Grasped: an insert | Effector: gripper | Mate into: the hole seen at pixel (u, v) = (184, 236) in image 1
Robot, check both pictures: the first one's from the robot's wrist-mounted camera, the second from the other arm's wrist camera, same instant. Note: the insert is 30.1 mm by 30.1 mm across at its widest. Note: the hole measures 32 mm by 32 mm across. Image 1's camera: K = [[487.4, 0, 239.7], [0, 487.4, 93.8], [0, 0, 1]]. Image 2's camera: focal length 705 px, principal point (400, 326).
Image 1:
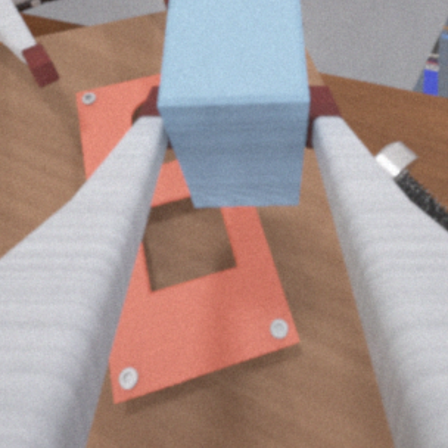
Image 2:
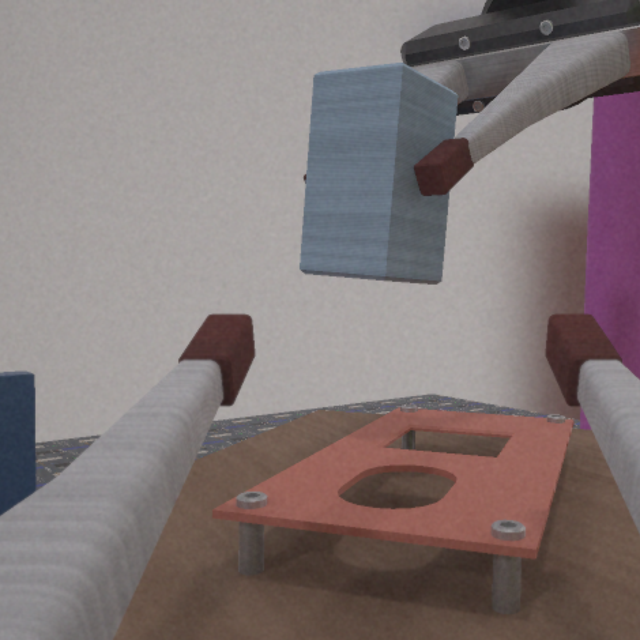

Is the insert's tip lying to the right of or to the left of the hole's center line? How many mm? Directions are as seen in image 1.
23.7 mm right

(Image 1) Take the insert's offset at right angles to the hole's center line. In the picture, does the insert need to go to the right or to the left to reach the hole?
It needs to go to the left.

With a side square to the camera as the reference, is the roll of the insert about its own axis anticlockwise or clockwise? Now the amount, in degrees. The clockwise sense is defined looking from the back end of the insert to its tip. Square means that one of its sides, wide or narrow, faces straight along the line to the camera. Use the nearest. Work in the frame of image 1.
5.3° clockwise

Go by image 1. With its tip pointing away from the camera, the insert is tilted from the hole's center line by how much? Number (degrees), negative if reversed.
1.0

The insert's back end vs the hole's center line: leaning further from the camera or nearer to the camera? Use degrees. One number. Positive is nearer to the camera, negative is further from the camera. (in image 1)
1.0

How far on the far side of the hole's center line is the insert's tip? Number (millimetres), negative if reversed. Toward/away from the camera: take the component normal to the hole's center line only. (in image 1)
4.5

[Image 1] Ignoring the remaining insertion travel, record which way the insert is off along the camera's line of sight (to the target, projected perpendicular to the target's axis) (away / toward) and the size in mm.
Away, 4.5 mm

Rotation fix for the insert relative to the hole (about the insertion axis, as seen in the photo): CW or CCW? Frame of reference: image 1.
CCW

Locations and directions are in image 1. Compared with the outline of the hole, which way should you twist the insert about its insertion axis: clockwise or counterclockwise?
Twist it counterclockwise.

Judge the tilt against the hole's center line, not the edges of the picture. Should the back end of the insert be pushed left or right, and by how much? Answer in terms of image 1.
Right, 3.6°

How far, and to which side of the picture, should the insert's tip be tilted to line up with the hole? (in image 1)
3.6° to the left
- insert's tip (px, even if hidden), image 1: (246, 161)
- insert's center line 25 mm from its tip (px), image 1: (241, 119)
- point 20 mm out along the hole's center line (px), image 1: (179, 216)
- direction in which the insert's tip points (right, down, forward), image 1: [0.06, 0.56, 0.83]
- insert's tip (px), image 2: (371, 279)
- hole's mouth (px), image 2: (448, 439)
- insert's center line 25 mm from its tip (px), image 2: (378, 193)
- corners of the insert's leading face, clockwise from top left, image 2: (305, 274), (361, 278), (436, 284), (383, 280)
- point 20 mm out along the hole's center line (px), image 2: (450, 370)
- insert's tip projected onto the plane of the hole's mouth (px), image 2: (369, 433)
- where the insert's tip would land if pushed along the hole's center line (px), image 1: (245, 216)

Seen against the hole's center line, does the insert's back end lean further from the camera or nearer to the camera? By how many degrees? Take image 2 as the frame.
0.6° nearer
